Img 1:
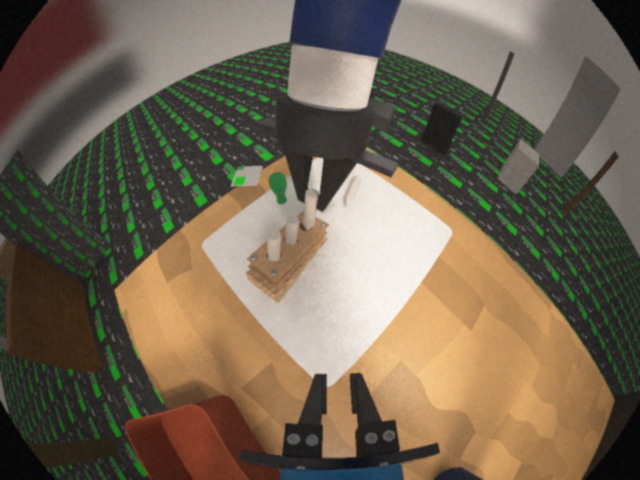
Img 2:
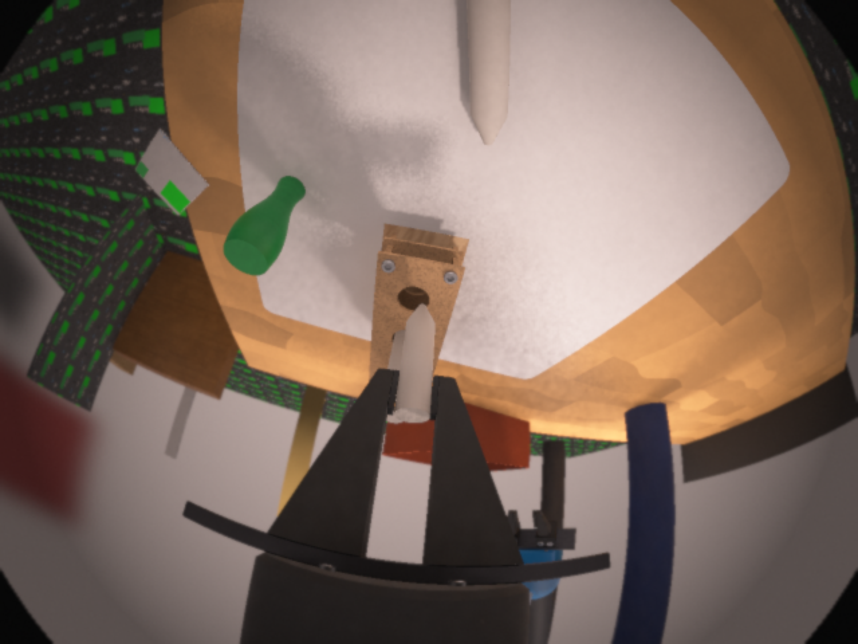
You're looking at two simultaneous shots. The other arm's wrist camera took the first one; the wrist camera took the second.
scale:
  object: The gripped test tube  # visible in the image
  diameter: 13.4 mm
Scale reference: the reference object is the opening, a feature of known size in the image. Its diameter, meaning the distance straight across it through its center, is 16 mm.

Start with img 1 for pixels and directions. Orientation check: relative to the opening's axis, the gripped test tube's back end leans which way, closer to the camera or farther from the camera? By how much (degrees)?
6° closer
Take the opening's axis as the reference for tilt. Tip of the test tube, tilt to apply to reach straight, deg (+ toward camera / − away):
6°
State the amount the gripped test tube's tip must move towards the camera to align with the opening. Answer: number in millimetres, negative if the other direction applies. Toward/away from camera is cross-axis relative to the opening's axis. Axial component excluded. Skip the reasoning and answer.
-4.9
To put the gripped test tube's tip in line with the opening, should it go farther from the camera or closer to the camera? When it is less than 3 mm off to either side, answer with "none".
Farther
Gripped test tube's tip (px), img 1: (307, 229)
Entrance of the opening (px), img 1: (305, 226)
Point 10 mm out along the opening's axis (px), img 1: (306, 220)
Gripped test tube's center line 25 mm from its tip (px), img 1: (309, 215)
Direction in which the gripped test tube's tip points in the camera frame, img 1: [-0.12, 0.60, 0.79]
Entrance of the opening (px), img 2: (413, 299)
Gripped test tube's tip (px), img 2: (422, 306)
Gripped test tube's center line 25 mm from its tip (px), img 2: (418, 346)
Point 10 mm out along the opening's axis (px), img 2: (411, 313)
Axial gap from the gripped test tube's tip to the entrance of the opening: 0.3 mm
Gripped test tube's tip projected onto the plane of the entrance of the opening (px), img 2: (422, 306)
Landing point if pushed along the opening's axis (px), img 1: (307, 229)
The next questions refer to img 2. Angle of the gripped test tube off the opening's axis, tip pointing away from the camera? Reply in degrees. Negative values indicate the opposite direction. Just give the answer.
-5
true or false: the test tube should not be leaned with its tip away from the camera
false
